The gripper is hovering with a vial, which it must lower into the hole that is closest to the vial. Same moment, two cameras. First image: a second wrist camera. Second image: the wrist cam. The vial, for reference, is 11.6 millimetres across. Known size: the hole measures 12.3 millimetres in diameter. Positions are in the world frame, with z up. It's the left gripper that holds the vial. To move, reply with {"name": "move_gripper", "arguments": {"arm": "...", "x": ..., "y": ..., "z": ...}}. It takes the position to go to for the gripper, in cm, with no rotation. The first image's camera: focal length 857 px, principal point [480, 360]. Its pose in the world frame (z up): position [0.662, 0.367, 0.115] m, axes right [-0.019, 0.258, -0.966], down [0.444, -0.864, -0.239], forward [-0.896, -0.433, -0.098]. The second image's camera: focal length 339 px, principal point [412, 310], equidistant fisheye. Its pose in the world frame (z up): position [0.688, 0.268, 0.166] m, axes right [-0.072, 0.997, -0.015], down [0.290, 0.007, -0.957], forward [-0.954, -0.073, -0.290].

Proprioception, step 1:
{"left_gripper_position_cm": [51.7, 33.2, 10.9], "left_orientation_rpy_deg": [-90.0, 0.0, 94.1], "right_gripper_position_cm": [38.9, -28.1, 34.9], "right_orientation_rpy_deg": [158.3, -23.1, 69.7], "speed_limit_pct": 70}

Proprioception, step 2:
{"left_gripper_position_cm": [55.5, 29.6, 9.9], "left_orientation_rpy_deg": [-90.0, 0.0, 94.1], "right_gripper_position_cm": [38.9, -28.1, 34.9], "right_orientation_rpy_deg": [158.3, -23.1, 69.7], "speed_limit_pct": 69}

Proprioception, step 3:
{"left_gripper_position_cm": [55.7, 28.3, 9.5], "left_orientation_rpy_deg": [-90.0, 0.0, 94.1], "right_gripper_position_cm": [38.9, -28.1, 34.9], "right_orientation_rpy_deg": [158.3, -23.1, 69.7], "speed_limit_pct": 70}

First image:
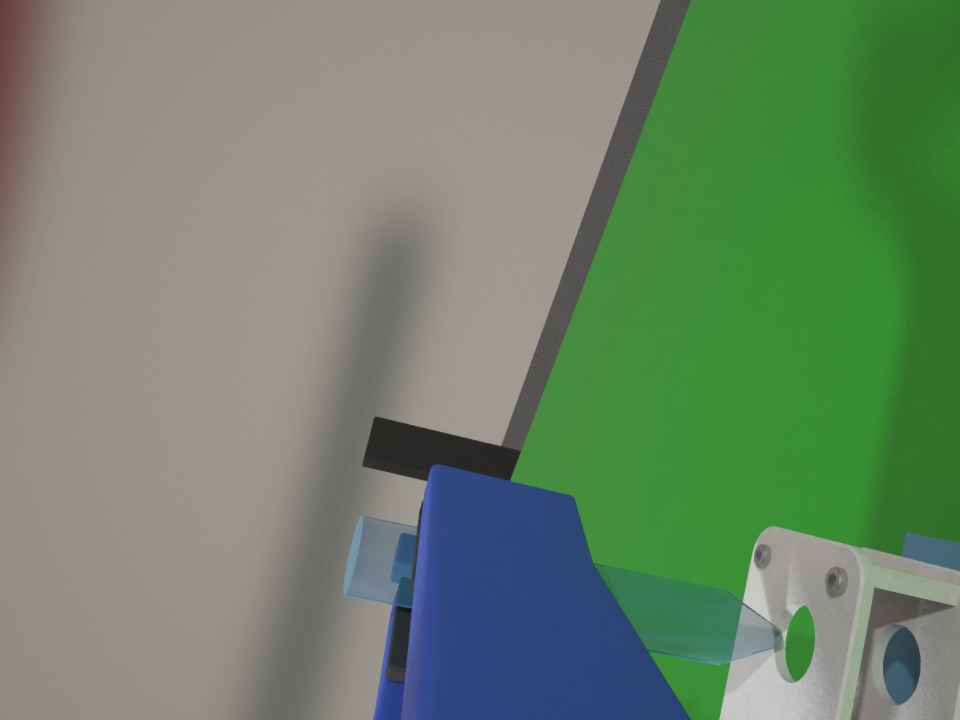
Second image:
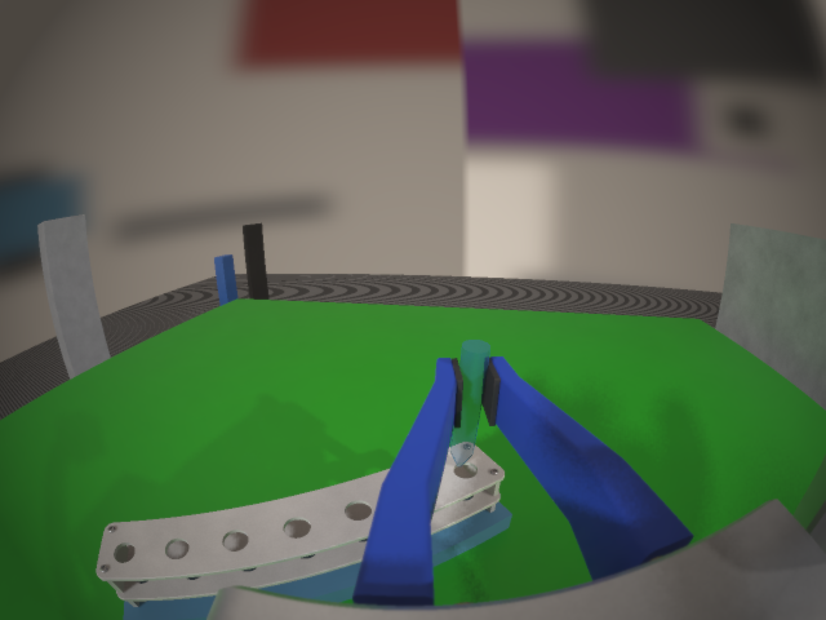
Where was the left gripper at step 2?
[55.5, 29.6, 9.9]

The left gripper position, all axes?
[55.7, 28.3, 9.5]

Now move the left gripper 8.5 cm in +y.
{"name": "move_gripper", "arguments": {"arm": "left", "x": 55.7, "y": 36.8, "z": 9.5}}
